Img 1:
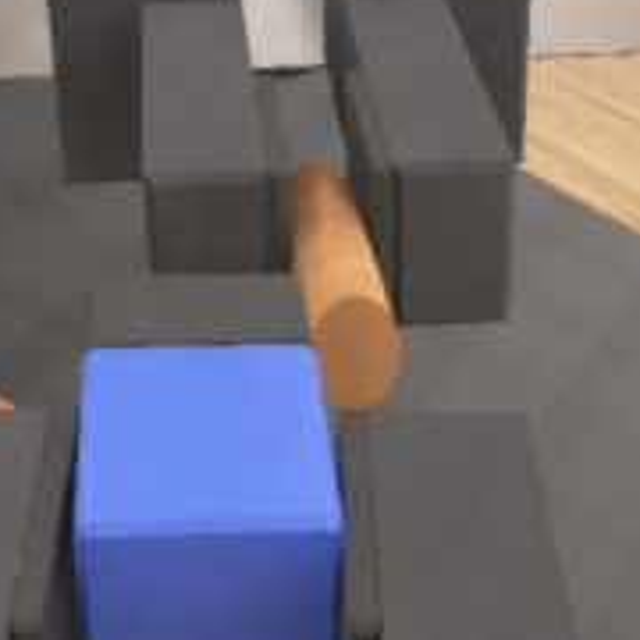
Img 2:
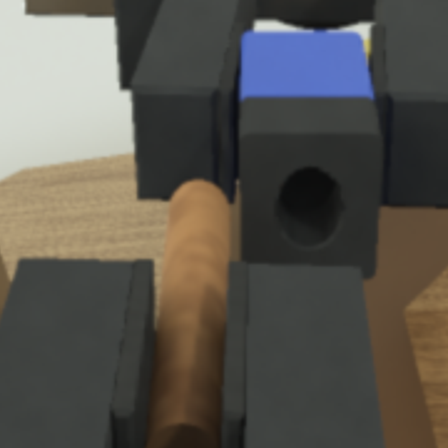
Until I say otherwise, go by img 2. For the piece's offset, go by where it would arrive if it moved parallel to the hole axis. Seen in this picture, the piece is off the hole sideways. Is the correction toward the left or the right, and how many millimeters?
Toward the right, 14 mm
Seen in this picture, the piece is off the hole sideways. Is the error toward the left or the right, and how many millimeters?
Toward the left, 14 mm
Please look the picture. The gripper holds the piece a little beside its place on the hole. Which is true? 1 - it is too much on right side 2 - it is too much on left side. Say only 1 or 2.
2
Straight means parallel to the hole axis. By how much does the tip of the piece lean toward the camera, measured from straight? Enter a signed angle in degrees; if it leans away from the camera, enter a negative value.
7°
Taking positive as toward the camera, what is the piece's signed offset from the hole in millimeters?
+1 mm
